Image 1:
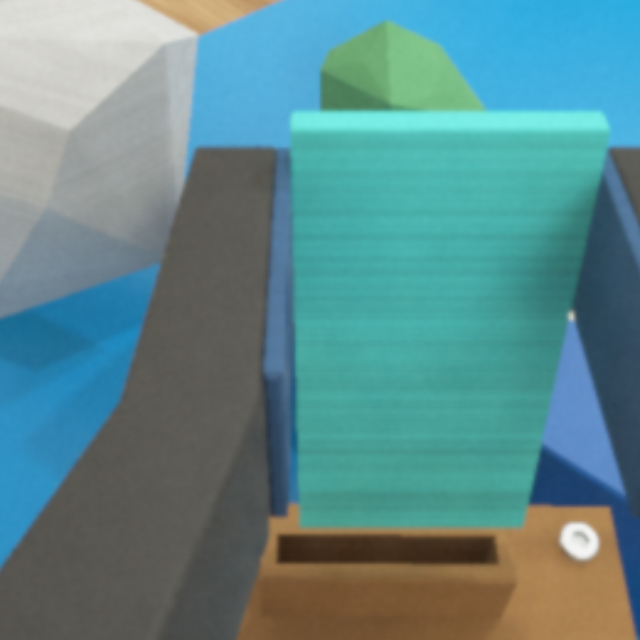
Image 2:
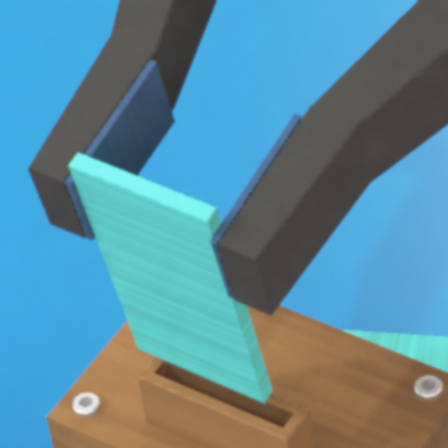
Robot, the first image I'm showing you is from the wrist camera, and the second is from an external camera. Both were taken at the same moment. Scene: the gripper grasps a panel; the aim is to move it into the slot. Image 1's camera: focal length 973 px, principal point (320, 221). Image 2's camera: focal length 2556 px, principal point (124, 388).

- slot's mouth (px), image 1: (387, 549)
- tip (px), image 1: (410, 518)
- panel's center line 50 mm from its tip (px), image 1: (442, 182)
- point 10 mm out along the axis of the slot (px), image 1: (393, 515)
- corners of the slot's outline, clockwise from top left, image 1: (277, 533), (495, 535), (499, 565), (276, 563)
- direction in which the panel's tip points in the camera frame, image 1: [0.00, 0.78, 0.62]
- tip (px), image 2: (204, 370)
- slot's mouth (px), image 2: (223, 393)
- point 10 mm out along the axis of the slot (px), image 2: (218, 355)
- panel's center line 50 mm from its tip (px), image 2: (149, 209)
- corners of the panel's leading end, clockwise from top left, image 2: (146, 337), (272, 391), (264, 404), (138, 349)
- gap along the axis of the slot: 6.2 mm
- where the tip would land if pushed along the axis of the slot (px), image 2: (208, 393)
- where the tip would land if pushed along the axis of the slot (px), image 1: (405, 539)
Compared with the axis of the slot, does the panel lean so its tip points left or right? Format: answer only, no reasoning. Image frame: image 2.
right
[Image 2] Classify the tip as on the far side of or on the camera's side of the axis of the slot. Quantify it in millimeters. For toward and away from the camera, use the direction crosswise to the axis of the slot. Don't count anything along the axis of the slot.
far side, 0.5 mm
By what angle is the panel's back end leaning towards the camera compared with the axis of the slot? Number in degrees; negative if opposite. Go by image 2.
9
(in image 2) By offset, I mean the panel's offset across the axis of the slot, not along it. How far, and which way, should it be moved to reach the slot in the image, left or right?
2.6 mm right
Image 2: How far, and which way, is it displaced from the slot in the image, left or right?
2.6 mm left
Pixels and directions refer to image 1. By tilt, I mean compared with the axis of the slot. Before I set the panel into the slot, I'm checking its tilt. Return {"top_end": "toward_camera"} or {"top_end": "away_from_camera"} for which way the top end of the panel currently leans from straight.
{"top_end": "away_from_camera"}
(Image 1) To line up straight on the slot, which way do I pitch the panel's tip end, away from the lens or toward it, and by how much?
Away from the lens, 10°
